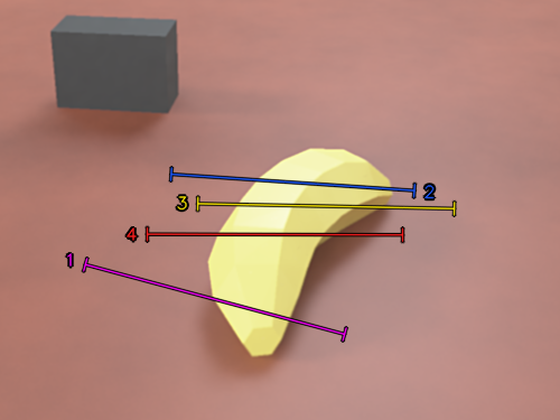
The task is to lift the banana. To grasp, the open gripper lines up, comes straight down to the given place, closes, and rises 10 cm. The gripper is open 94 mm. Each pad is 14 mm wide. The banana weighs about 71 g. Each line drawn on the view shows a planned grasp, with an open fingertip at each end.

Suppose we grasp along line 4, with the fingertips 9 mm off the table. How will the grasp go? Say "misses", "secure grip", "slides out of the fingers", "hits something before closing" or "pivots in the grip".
secure grip
